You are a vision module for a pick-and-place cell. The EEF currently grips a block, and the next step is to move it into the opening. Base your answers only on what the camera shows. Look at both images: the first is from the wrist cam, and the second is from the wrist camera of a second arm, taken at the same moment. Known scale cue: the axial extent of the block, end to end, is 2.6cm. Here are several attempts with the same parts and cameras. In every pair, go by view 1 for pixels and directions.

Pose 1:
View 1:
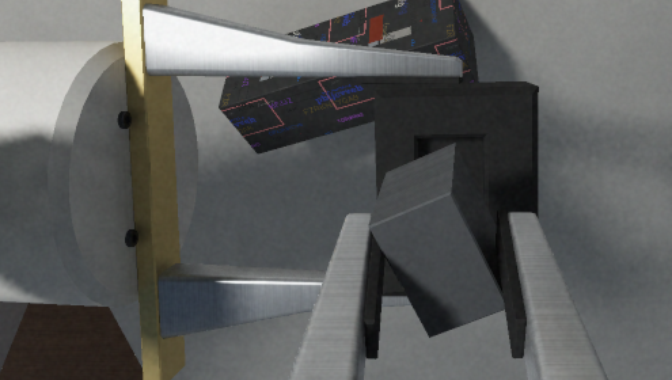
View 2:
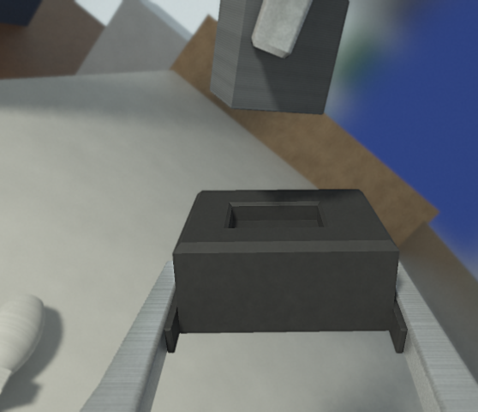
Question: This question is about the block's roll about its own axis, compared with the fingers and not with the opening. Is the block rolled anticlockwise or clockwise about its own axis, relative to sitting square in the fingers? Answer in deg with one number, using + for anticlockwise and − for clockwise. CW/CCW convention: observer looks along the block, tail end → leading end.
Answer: 26
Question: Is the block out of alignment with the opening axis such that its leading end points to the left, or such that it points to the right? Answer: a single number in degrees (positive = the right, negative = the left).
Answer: 4
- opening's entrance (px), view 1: [451, 187]

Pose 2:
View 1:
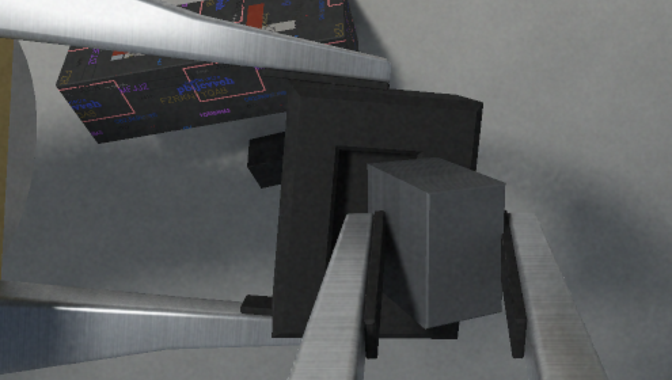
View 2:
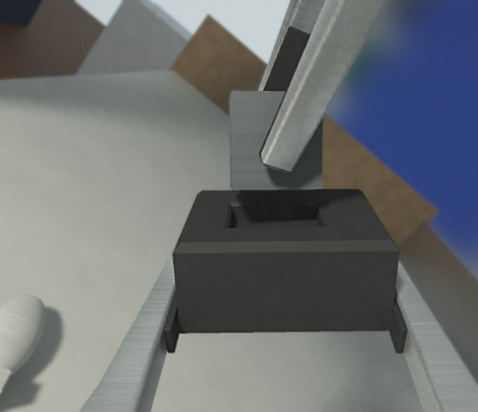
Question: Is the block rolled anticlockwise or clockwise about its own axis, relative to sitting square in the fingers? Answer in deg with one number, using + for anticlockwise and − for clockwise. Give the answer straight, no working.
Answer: -1
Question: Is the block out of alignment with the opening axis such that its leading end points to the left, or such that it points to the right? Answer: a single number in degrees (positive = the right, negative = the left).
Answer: -15
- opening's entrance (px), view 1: [374, 211]
